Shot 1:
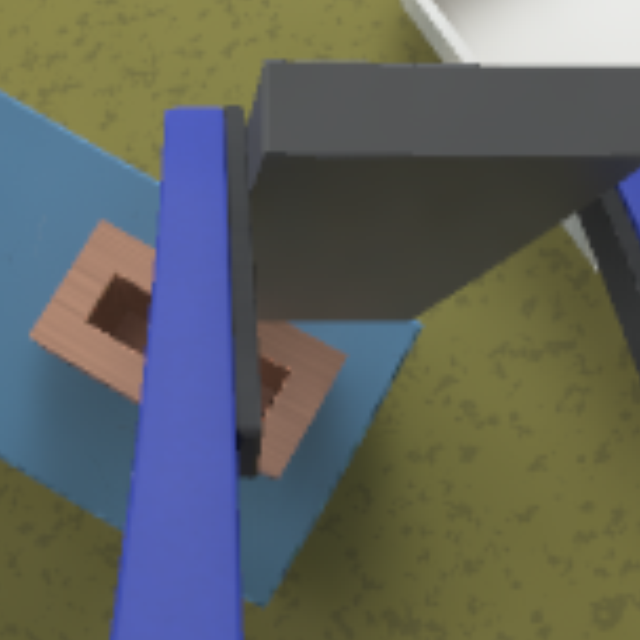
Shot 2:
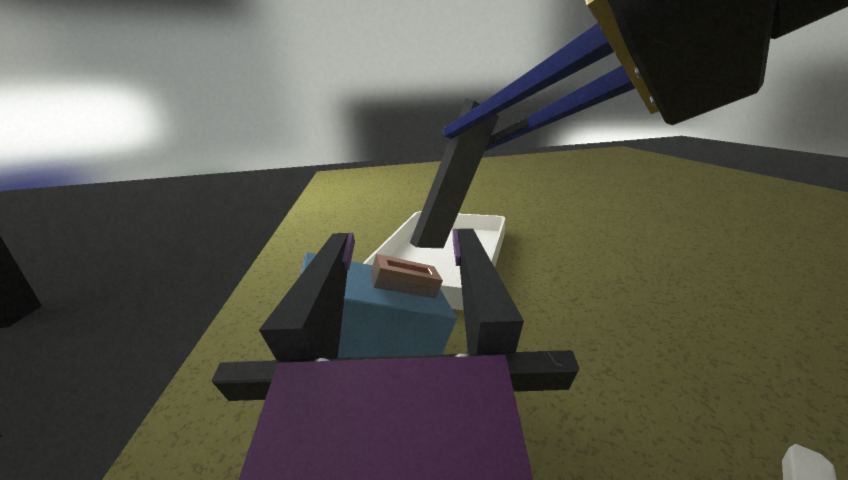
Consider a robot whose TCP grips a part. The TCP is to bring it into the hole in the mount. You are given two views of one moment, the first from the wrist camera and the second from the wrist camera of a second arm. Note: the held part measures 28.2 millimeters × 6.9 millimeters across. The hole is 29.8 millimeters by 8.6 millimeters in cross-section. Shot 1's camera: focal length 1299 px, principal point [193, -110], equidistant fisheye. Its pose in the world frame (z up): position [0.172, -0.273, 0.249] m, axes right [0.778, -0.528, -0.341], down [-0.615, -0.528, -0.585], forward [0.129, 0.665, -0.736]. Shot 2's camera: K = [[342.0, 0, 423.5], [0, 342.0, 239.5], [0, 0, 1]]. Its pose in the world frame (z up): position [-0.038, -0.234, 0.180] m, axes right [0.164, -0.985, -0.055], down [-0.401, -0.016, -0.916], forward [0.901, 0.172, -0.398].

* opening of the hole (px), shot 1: [187, 347]
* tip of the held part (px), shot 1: [309, 297]
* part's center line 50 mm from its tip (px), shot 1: [365, 232]
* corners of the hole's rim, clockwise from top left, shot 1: [115, 274], [290, 371], [262, 421], [85, 322]
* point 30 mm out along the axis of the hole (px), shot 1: [185, 321]
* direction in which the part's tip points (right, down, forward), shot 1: [-0.03, 0.43, 0.90]
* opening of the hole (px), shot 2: [409, 266]
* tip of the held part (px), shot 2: [427, 246]
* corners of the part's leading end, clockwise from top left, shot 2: [409, 242], [436, 244], [443, 248], [416, 247]
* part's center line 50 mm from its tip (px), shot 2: [454, 177]
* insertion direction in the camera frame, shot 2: [-0.33, 0.90, 0.29]
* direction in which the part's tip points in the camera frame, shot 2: [-0.36, 0.89, 0.27]
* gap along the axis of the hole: 12 mm
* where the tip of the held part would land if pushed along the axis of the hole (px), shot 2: [421, 261]
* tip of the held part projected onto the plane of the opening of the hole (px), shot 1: [302, 310]
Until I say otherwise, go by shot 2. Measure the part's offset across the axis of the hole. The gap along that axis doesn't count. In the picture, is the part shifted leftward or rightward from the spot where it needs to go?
It's shifted rightward.
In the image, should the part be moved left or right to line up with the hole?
Left
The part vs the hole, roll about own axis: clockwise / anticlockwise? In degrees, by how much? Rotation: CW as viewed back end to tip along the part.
anticlockwise, 28°
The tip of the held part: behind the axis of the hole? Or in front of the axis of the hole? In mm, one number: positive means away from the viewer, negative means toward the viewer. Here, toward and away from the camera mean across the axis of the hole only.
17
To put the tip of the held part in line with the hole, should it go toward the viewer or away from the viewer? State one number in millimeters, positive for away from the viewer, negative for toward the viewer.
-17
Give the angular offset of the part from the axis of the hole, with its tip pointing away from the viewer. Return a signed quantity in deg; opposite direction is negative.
-1
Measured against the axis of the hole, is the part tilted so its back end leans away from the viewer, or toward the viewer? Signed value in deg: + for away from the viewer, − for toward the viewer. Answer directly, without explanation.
1
